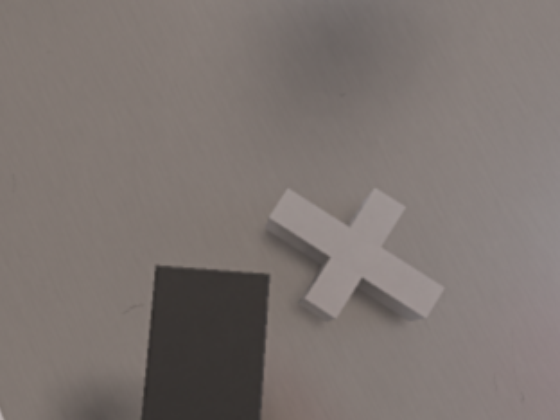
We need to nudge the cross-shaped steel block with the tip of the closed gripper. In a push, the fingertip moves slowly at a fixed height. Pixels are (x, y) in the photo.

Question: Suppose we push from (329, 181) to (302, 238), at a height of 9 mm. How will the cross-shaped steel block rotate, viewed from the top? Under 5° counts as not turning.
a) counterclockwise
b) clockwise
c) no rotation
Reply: a
